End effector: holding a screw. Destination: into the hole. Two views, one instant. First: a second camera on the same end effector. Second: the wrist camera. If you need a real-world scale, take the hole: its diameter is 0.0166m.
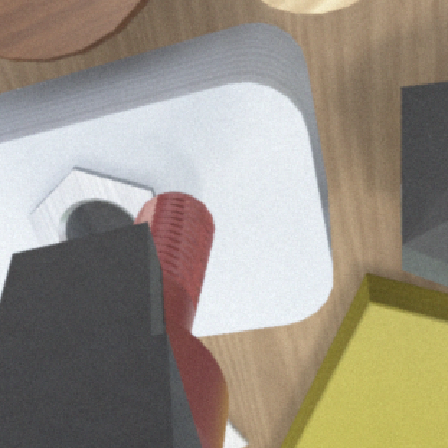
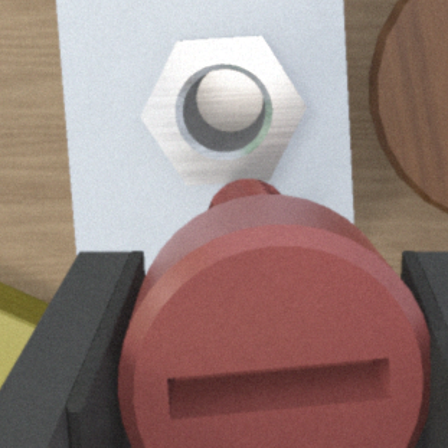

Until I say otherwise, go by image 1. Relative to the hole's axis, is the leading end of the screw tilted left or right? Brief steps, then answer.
Leading end at [175, 227]
10 mm back along its center line: [167, 251]
If it were straight, that would be at [168, 253]
The difference has a component of 1.7 px left
At about 5.37 px/mm, that's 1.7 / 5.37 = 0.3 mm
Its tail end leans asin(0.3 / 10) = 2° that way, so its leading end points right
Final answer: Right

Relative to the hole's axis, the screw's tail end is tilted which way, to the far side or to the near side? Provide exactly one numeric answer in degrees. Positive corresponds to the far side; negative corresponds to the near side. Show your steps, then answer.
Leading end at [175, 227]
10 mm back along its center line: [167, 251]
If it were straight, that would be at [168, 253]
The difference has a component of 2.0 px to the near side
At about 4.56 px/mm, that's 2.0 / 4.56 = 0.4 mm
Its tail end leans asin(0.4 / 10) = 2° that way, so its leading end points to the far side
Final answer: -2

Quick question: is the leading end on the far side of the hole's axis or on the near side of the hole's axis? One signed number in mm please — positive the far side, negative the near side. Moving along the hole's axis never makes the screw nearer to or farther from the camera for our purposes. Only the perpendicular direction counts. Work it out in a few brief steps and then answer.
Leading end at [175, 227], hole at [100, 238]
Gap along the axis ≈ 8.6 mm
Pushed straight in, it lands at [181, 206]
Its miss has a component of 57.9 px to the near side
Scale that way ≈ 4.07 px/mm
Offset = 57.9 / 4.07 = 14.2 mm
Final answer: -14.2
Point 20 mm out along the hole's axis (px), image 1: [78, 290]
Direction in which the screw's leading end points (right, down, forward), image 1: [0.19, -0.58, 0.79]
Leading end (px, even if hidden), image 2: [247, 218]
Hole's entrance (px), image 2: [223, 111]
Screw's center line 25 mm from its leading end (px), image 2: [255, 256]
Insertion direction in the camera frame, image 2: [-0.03, -0.08, 1.00]
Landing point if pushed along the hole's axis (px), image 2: [247, 207]

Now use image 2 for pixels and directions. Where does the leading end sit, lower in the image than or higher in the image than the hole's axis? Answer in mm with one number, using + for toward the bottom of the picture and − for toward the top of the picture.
19.3

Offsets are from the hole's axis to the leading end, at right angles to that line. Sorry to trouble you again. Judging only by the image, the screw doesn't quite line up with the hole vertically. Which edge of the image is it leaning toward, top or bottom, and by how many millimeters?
Bottom, 19.3 mm
